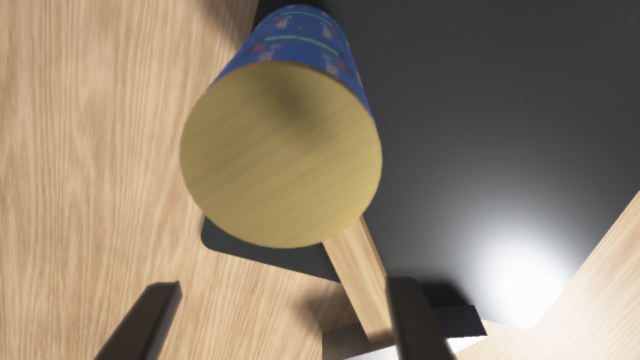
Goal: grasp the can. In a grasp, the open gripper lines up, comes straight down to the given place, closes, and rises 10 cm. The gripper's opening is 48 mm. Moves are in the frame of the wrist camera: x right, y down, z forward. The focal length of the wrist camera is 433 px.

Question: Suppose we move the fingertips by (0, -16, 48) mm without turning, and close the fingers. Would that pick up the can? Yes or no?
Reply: No

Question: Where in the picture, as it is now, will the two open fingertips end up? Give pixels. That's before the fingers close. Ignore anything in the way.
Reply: (226, 208) and (365, 205)

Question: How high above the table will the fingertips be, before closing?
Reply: 108 mm

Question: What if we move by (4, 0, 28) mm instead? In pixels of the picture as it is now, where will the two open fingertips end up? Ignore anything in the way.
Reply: (224, 265) and (383, 261)
